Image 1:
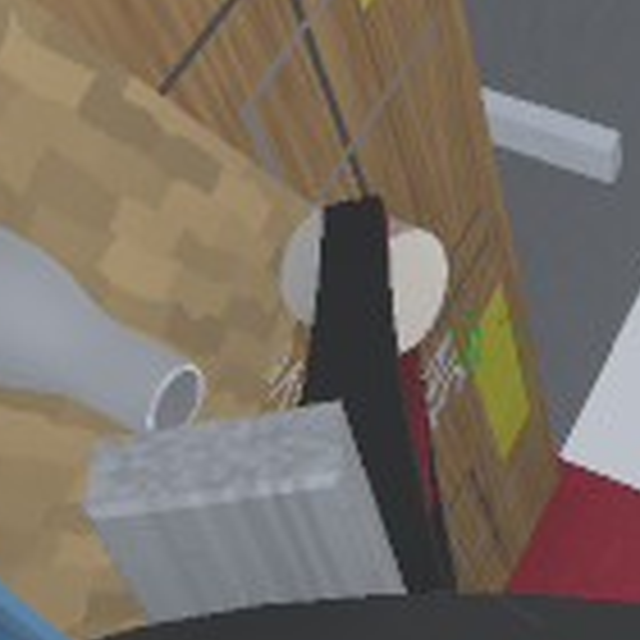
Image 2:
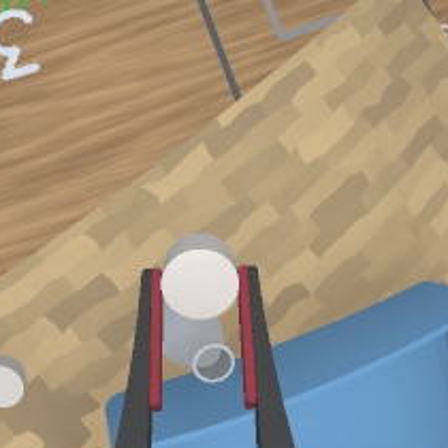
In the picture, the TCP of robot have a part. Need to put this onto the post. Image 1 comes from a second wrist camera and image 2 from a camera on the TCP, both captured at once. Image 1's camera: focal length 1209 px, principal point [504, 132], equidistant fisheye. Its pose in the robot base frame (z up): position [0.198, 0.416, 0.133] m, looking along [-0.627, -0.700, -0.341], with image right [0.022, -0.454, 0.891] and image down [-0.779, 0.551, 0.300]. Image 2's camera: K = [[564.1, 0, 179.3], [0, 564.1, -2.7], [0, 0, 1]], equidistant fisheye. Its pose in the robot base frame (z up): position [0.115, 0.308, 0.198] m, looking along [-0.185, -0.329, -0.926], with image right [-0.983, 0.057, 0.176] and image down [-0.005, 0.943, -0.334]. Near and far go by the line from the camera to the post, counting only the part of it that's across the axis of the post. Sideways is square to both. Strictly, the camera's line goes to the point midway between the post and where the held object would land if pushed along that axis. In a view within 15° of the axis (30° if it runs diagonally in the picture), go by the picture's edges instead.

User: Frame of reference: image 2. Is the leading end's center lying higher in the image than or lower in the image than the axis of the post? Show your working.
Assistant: Leading end at [199, 265], post at [214, 363]
Gap along the axis ≈ 4.6 mm
Pushed straight on, it lands at [195, 263]
Its miss has a component of 101.5 px toward the top of the picture
Scale that way ≈ 3.79 px/mm
Offset = 101.5 / 3.79 = 26.8 mm
=> Higher
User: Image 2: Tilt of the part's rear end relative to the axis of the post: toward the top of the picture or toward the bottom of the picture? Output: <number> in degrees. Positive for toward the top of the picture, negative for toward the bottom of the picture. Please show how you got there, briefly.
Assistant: Leading end at [199, 265]
10 mm back along its center line: [199, 279]
If it were straight, that would be at [209, 270]
The difference has a component of 8.5 px toward the bottom of the picture
At about 4.33 px/mm, that's 8.5 / 4.33 = 2.0 mm
Its rear end leans asin(2.0 / 10) = 12° that way, so its leading end points toward the top of the picture
=> -12
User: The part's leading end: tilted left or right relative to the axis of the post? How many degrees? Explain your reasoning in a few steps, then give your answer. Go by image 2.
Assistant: Leading end at [199, 265]
10 mm back along its center line: [199, 279]
If it were straight, that would be at [209, 270]
The difference has a component of 8.8 px left
At about 4.46 px/mm, that's 8.8 / 4.46 = 2.0 mm
Its rear end leans asin(2.0 / 10) = 12° that way, so its leading end points right
=> Right, 12°
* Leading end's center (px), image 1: [326, 261]
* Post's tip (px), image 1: [177, 403]
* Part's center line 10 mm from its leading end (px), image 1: [381, 285]
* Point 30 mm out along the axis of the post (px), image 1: [389, 508]
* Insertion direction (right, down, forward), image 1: [-0.89, -0.30, 0.34]
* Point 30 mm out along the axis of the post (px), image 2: [249, 403]
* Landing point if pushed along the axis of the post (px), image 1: [298, 249]
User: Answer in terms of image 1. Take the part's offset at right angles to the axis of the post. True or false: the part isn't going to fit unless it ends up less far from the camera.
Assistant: True
